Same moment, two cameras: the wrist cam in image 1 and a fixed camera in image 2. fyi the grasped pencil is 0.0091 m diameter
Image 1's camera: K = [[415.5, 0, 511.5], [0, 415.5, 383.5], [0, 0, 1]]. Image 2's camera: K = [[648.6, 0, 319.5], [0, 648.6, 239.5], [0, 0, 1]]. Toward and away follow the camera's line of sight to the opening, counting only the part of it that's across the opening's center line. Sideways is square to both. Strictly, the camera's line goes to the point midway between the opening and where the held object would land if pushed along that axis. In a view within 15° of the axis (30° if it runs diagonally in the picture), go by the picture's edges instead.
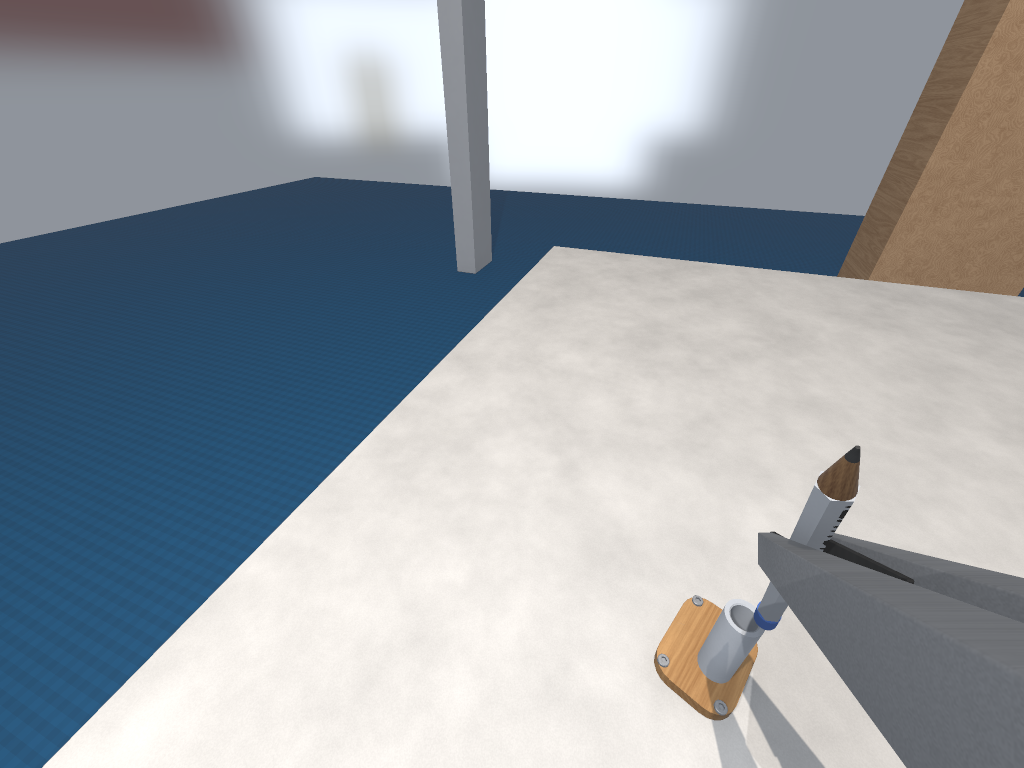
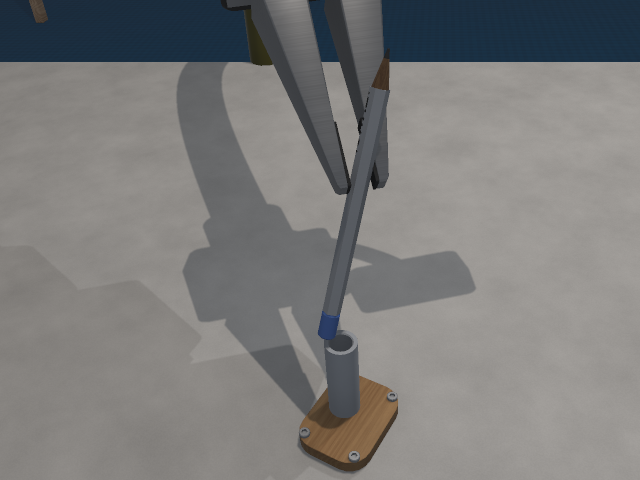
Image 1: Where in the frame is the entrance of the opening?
[744, 617]

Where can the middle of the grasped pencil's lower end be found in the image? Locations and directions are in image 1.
[765, 619]

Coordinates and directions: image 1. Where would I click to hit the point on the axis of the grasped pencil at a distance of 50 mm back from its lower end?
[783, 584]

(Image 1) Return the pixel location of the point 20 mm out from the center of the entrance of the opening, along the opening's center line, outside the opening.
[759, 594]

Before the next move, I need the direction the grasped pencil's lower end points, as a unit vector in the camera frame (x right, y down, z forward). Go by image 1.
[0.29, 0.65, 0.70]

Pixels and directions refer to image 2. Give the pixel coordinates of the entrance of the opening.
[340, 342]

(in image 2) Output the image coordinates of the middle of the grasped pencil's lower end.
[326, 336]

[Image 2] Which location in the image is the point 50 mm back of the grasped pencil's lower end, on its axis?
[345, 245]

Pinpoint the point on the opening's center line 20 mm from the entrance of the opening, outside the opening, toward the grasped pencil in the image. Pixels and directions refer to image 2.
[339, 313]

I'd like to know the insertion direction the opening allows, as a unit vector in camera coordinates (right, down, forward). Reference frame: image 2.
[0.06, 0.79, 0.60]

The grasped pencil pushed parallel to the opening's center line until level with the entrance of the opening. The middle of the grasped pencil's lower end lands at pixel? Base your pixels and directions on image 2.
[326, 341]

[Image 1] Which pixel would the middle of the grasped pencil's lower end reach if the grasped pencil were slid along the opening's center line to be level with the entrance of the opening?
[762, 623]

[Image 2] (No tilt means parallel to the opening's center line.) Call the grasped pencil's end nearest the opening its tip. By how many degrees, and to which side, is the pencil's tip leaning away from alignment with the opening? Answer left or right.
14.4 degrees, left

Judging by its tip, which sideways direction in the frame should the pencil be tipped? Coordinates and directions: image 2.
Right

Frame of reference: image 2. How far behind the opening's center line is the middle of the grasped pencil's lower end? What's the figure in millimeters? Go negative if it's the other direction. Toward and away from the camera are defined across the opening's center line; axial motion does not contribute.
1

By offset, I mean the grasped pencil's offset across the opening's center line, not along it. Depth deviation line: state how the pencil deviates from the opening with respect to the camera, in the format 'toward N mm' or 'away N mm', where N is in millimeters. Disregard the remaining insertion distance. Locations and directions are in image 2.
away 1 mm

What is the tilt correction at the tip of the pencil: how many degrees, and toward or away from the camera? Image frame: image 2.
15.0° away from the camera

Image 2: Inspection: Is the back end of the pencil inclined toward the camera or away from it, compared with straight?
The back end is inclined 15.0° away from the camera.

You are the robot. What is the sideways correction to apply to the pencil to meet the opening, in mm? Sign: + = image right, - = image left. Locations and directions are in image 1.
-6 mm

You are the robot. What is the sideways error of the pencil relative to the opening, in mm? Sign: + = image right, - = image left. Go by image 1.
+6 mm
